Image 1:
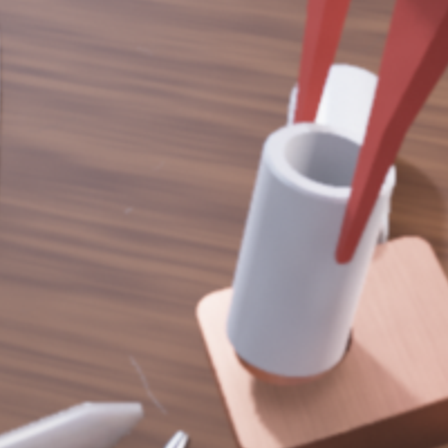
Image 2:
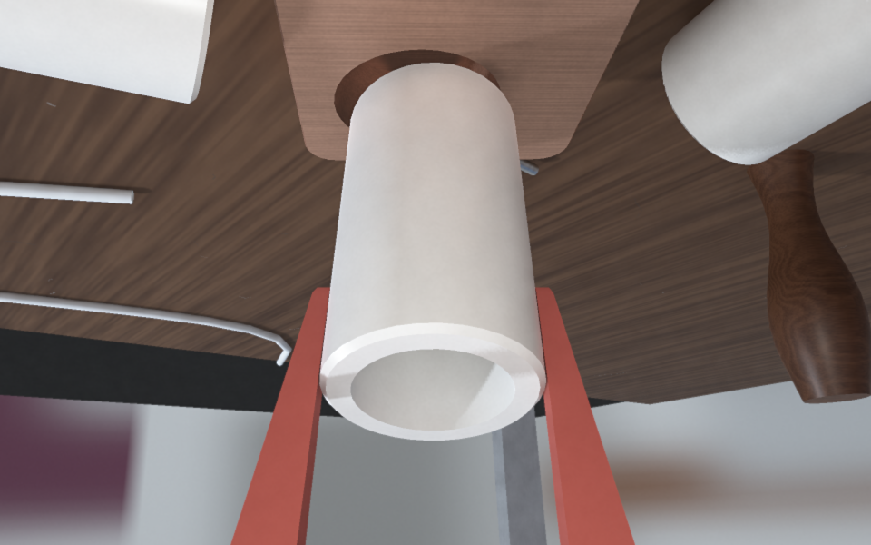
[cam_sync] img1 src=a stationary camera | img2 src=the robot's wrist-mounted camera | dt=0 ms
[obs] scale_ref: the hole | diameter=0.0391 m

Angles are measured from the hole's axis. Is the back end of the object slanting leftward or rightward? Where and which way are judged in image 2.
It slants leftward.
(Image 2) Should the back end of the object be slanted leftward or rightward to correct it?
It should be slanted rightward.
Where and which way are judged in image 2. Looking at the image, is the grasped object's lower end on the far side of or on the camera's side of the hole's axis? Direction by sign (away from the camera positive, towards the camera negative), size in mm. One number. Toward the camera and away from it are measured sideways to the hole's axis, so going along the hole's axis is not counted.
3.0
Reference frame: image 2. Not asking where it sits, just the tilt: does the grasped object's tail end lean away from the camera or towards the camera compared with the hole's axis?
towards
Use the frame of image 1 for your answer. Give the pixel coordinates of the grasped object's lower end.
(285, 334)
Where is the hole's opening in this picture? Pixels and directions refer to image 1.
(292, 337)
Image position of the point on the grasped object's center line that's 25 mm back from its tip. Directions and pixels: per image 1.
(300, 274)
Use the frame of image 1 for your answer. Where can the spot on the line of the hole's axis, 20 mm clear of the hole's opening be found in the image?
(285, 296)
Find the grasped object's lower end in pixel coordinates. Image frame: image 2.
(432, 134)
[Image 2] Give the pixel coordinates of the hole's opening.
(417, 103)
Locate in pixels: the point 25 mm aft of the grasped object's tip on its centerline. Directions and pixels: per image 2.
(432, 210)
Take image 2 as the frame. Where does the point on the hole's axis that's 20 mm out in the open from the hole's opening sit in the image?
(421, 179)
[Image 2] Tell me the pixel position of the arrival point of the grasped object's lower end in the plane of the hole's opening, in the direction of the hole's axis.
(431, 110)
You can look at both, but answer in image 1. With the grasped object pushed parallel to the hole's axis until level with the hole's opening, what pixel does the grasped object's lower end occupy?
(287, 347)
